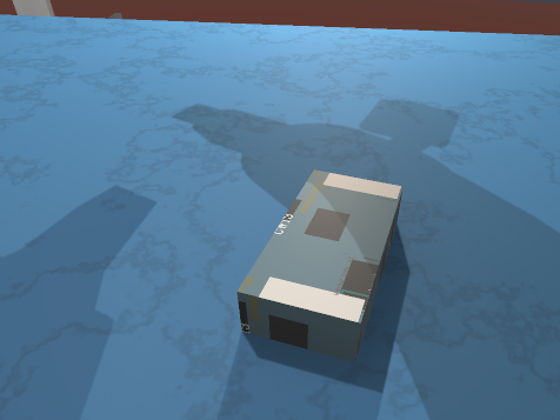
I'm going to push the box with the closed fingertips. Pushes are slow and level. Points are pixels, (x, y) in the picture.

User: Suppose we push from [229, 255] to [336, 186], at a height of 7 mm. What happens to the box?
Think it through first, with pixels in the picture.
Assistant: In the picture, it goes mostly right.
The center of mass is at [331, 250]. Projected to the push's height, it's at [331, 256].
The push's line passes above the center of mass.
Pushing right, above the center of mass, turns it clockwise.
Answer: It slides, and turns clockwise by about 15° (seen from above).
